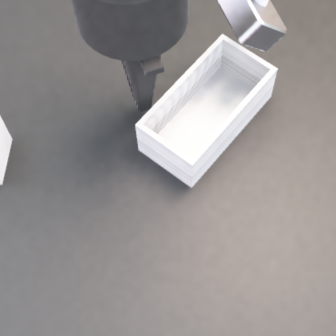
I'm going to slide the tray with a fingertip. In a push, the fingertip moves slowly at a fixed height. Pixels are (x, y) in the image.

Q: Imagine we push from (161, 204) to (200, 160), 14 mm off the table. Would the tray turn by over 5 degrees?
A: Yes
